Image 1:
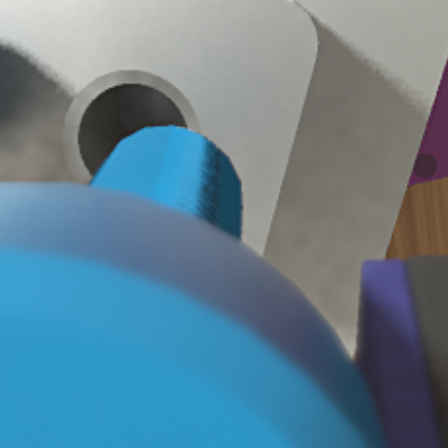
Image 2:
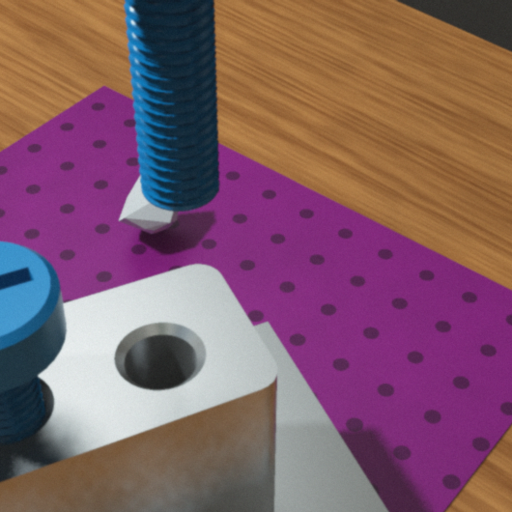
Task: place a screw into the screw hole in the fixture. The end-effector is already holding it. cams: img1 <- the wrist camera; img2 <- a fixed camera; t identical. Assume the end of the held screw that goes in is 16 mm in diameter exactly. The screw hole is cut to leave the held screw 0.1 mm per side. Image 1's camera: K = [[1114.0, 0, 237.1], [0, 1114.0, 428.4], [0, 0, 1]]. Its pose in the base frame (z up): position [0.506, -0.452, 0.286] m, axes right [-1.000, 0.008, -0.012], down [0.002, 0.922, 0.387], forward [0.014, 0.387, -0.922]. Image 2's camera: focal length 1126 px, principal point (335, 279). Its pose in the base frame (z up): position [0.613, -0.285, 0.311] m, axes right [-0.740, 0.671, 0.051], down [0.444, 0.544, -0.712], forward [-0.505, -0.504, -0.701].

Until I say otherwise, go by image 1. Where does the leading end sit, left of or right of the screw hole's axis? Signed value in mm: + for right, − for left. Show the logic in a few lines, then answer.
Leading end at (169, 198), screw hole at (132, 143)
Gap along the axis ≈ 43.7 mm
Pushed straight in, it lands at (190, 139)
Its miss has a component of 58.1 px right
Scale that way ≈ 6.96 px/mm
Offset = 58.1 / 6.96 = 8.3 mm
Answer: 8.3
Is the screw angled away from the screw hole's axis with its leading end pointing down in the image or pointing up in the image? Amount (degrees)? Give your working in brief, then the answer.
Leading end at (169, 198)
50 mm back along its center line: (117, 347)
If it were straight, that would be at (117, 347)
The difference has a component of 0.0 px down in the image
At about 14.43 px/mm, that's 0.0 / 14.43 = 0.0 mm
Its rear end leans asin(0.0 / 50) = 0° that way
Answer: 0°
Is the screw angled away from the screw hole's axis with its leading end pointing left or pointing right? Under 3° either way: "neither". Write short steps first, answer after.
Leading end at (169, 198)
50 mm back along its center line: (117, 347)
If it were straight, that would be at (117, 347)
The difference has a component of 0.0 px right
At about 15.15 px/mm, that's 0.0 / 15.15 = 0.0 mm
Its rear end leans asin(0.0 / 50) = 0° that way
Answer: neither
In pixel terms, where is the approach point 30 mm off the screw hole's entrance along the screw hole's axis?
(107, 181)
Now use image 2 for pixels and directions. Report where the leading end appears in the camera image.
(180, 187)
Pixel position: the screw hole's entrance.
(160, 355)
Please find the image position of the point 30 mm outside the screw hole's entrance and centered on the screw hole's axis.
(151, 257)
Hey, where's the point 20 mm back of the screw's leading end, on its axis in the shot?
(175, 105)
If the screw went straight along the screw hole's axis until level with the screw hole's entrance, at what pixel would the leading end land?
(189, 336)
